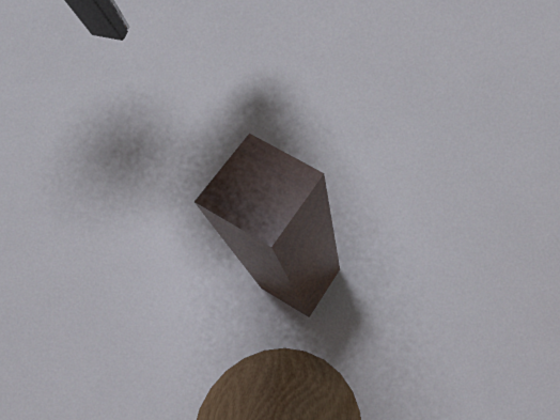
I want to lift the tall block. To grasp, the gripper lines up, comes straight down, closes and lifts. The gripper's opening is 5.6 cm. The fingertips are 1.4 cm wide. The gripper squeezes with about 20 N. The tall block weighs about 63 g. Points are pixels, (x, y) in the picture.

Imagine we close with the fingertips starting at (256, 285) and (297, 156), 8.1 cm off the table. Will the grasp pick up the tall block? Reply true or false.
true
